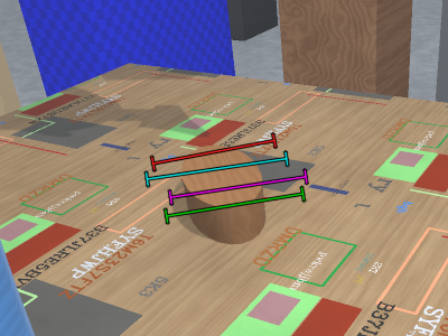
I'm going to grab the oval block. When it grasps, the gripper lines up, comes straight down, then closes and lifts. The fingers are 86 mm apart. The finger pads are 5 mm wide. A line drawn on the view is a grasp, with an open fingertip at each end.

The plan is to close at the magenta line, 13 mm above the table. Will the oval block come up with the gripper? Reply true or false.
true
